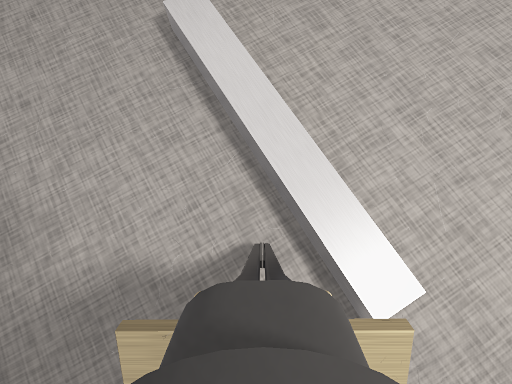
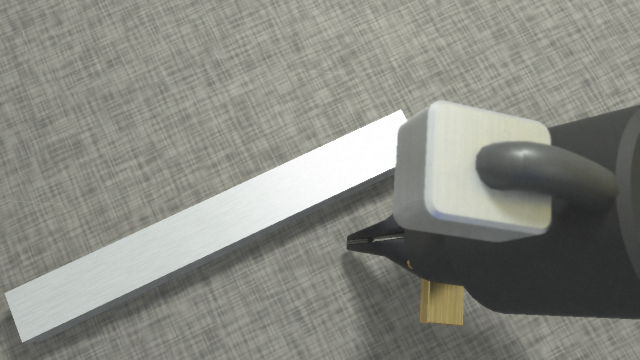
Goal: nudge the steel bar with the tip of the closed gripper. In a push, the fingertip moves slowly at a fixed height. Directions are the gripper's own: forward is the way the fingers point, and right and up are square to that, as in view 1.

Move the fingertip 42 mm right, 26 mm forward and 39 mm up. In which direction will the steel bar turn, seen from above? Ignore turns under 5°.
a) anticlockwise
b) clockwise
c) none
a

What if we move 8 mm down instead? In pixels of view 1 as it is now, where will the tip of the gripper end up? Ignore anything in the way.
(262, 258)

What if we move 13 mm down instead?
(262, 266)

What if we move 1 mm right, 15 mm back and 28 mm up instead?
(263, 207)

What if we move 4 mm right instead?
(269, 245)

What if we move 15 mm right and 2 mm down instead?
(288, 248)

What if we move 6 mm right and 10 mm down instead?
(272, 262)

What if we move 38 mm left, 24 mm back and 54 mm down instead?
(192, 358)
